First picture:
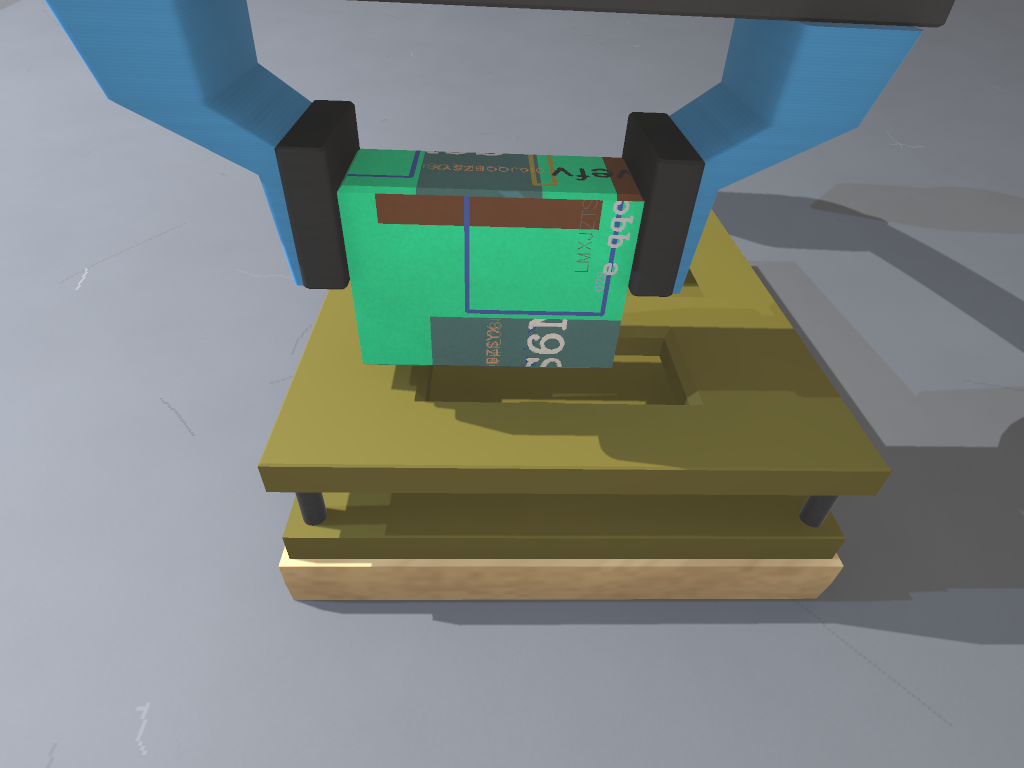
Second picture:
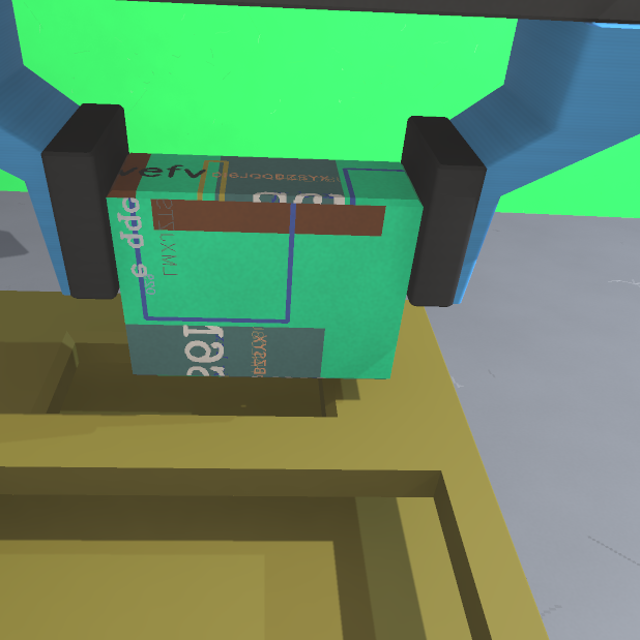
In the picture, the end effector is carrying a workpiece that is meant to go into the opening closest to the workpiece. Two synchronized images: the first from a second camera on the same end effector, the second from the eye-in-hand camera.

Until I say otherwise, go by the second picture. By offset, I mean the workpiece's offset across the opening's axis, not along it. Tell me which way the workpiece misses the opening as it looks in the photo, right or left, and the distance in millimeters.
Right, 15.3 millimeters

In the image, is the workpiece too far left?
No

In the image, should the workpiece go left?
Yes
